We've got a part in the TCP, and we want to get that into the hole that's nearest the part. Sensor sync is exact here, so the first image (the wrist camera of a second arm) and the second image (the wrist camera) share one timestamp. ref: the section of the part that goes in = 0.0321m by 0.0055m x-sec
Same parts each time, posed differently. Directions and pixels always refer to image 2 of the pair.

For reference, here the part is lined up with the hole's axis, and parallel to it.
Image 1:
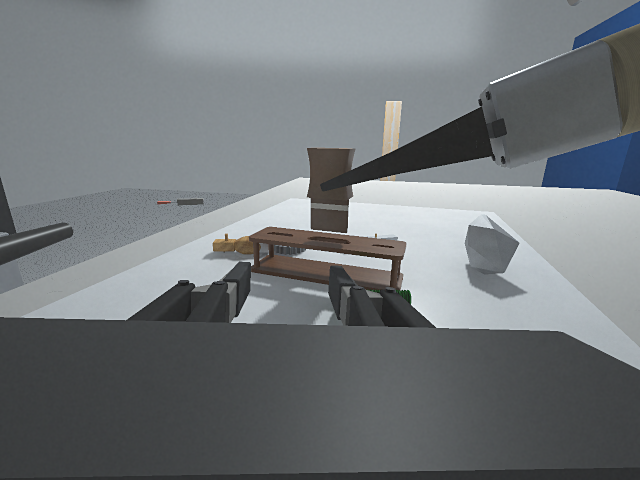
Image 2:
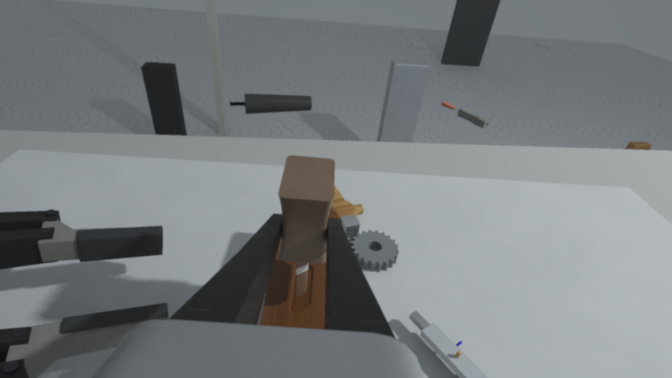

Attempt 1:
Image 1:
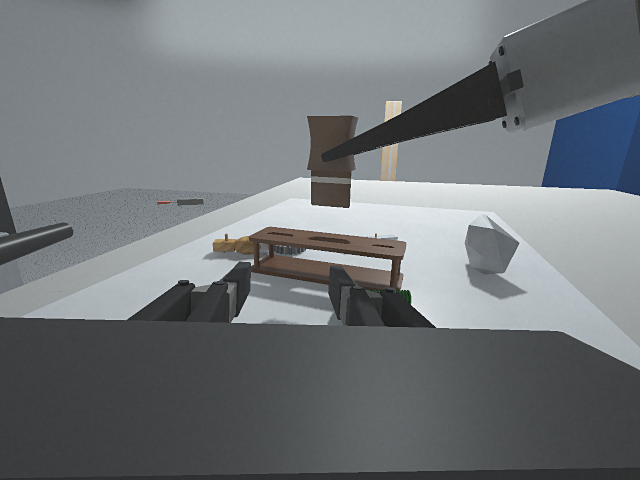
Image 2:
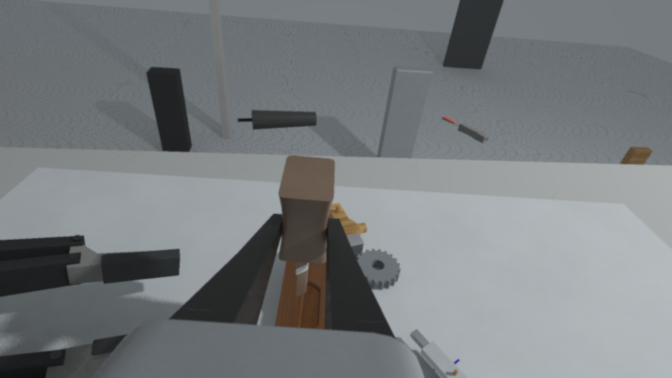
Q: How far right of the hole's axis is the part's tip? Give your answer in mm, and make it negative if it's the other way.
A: -5.6
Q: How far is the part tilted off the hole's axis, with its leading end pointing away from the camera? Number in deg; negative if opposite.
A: 0
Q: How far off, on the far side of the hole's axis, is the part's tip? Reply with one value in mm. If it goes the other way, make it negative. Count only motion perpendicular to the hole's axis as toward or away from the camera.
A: -2.2
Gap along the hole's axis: 29.9 mm

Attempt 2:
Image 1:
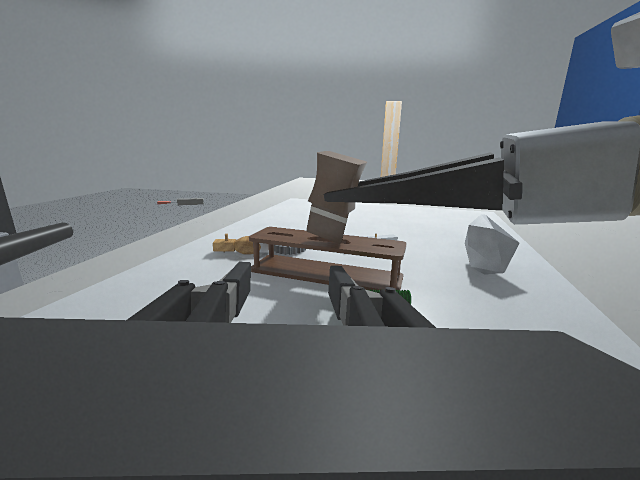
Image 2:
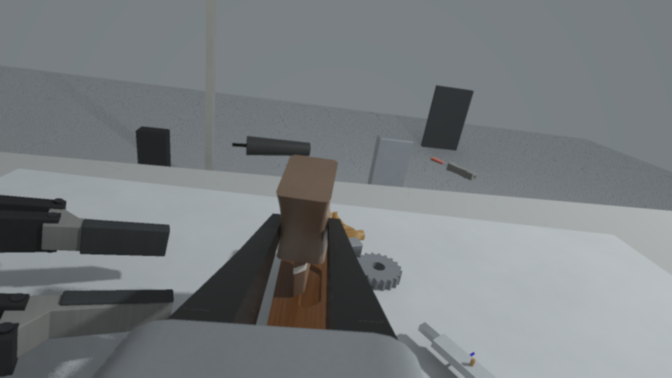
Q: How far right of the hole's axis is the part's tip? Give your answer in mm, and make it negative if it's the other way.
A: -5.2
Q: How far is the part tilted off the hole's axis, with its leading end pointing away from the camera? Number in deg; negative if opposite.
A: 13
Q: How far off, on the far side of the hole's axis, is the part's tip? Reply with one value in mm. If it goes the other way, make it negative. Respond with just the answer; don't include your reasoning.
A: 2.6
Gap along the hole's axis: 3.6 mm

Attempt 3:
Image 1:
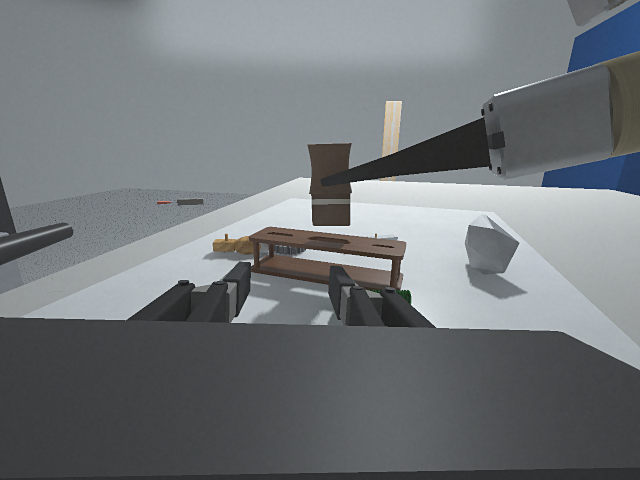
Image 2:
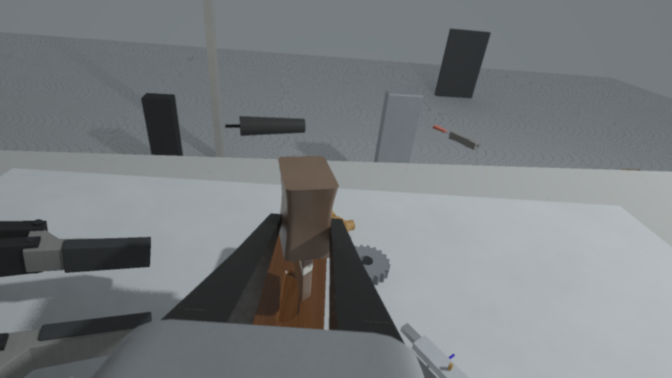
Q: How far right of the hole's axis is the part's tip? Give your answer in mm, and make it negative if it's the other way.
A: 5.6
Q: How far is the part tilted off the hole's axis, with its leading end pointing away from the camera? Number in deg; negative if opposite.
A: -2
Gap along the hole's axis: 11.3 mm

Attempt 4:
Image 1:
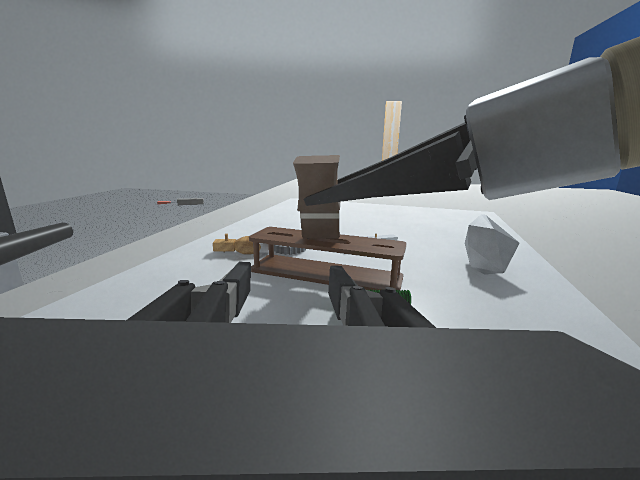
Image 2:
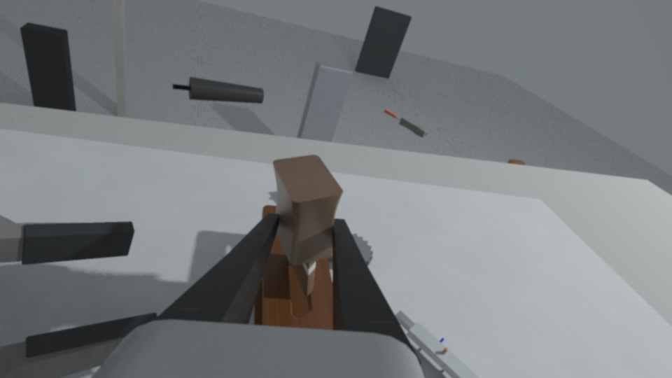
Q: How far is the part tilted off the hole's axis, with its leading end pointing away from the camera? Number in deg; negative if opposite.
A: 4
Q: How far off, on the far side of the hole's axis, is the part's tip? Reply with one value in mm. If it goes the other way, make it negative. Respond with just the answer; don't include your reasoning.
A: 7.7
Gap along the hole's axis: 1.3 mm
